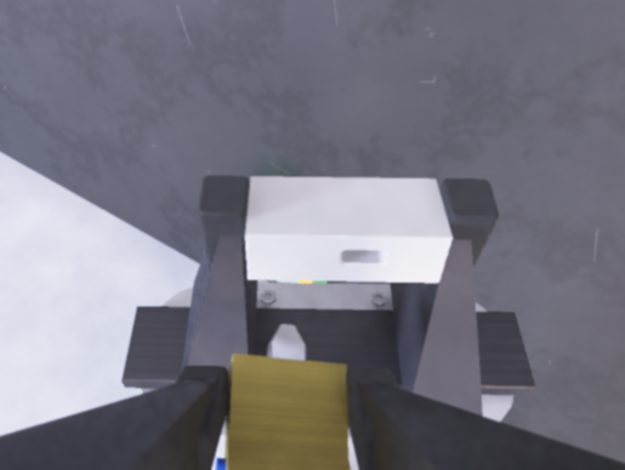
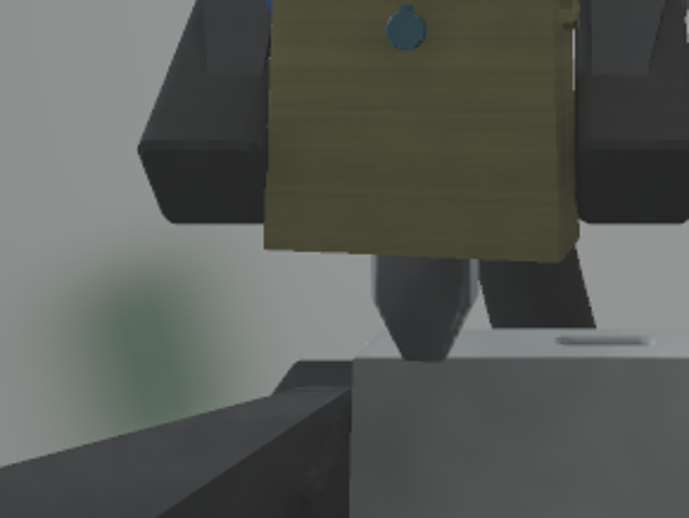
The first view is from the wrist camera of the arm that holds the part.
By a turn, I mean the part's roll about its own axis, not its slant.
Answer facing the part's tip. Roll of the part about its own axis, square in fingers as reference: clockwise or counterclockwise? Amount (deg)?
counterclockwise, 11°

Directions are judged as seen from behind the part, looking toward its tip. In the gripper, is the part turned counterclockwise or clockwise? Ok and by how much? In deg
clockwise, 11°

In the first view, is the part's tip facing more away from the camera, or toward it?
away

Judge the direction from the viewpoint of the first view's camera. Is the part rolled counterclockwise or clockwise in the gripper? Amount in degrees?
clockwise, 11°

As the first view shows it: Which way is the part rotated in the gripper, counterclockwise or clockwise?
clockwise
